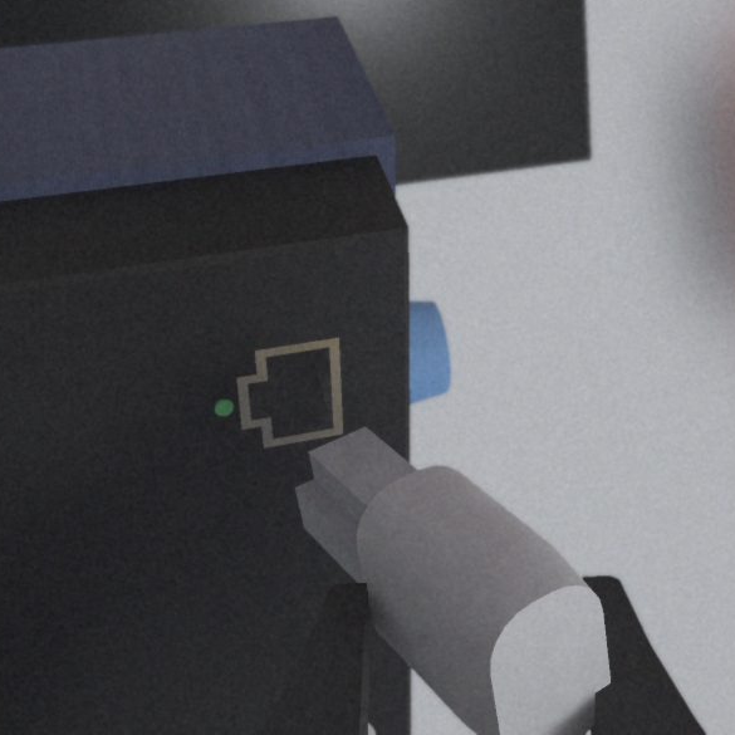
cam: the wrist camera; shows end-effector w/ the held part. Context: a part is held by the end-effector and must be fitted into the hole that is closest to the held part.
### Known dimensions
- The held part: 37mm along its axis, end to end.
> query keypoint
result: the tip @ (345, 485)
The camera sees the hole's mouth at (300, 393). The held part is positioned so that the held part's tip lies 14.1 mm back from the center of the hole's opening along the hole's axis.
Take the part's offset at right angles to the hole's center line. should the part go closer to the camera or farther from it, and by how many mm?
closer to the camera, 1.5 mm
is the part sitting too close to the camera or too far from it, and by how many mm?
too far from the camera, 1.5 mm
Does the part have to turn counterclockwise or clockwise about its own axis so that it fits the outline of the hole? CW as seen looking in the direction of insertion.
Clockwise
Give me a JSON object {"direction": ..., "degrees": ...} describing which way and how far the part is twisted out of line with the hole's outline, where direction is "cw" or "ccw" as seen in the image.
{"direction": "ccw", "degrees": 4.0}
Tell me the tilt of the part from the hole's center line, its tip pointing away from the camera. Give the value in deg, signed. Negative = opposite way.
10.7
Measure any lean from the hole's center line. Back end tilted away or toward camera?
toward
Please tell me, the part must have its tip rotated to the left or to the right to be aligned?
To the right.
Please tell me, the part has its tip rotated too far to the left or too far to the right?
Too far to the left.
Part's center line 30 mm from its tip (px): (506, 634)
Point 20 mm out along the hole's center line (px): (336, 521)
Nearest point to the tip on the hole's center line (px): (325, 481)
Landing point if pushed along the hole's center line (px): (319, 398)
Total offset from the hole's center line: 2.4 mm
